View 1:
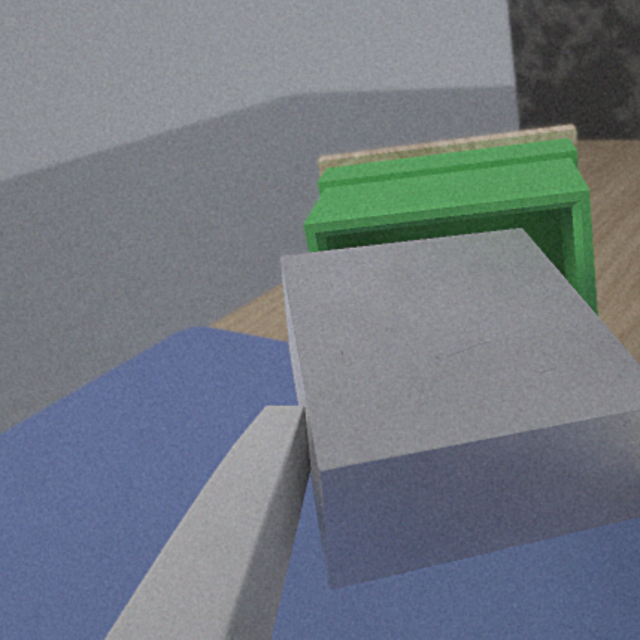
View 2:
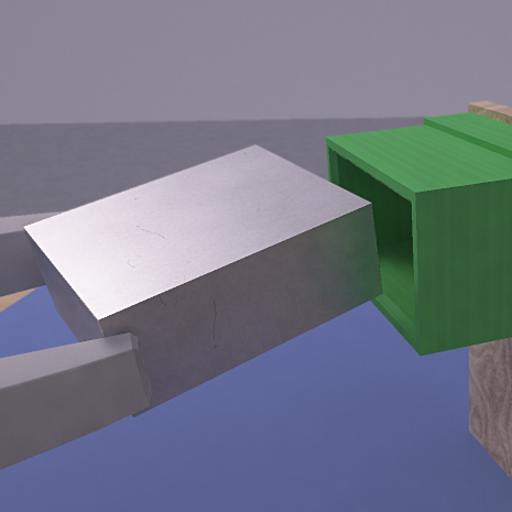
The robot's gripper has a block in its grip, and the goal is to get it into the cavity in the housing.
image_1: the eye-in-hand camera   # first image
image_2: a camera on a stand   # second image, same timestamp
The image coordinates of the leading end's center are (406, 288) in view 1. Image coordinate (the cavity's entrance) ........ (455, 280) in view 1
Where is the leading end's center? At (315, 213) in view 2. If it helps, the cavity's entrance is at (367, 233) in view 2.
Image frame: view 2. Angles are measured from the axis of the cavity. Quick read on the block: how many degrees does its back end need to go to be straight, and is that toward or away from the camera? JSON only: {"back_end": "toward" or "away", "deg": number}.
{"back_end": "away", "deg": 13}
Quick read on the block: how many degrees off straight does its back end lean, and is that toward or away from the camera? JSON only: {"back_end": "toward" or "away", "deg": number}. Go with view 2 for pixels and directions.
{"back_end": "toward", "deg": 13}
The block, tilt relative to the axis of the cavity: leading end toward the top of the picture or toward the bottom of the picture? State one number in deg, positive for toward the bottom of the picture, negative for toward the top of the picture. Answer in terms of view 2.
-13
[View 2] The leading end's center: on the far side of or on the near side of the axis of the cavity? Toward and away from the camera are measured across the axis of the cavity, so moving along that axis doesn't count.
far side
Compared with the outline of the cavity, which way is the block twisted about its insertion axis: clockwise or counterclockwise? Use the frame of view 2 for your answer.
It's twisted clockwise.
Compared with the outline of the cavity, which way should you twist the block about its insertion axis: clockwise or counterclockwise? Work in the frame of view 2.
Twist it counterclockwise.
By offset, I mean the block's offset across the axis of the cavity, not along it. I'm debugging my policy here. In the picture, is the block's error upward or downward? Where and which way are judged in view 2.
Upward
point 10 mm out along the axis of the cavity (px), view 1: (454, 296)
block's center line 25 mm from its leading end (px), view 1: (433, 345)
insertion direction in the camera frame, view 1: [0.01, -0.34, 0.94]
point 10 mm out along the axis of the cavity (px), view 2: (331, 239)
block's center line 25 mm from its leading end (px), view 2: (236, 246)
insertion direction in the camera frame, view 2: [0.95, -0.17, 0.27]
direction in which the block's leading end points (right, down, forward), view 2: [0.81, -0.39, 0.44]
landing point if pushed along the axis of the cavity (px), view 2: (353, 208)
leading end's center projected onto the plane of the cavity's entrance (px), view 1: (409, 271)
